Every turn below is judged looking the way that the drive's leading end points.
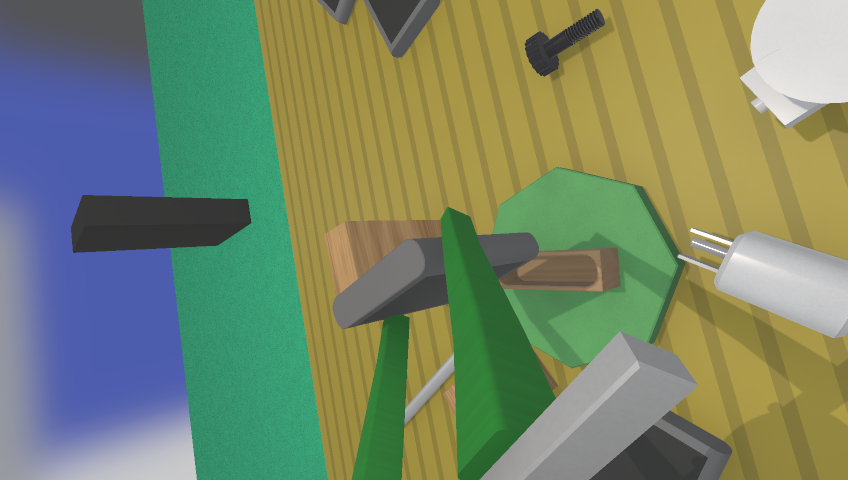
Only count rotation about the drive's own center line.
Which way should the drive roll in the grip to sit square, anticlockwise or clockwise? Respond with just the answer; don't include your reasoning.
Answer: anticlockwise

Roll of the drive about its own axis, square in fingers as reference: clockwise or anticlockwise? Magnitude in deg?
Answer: 21.6 deg clockwise
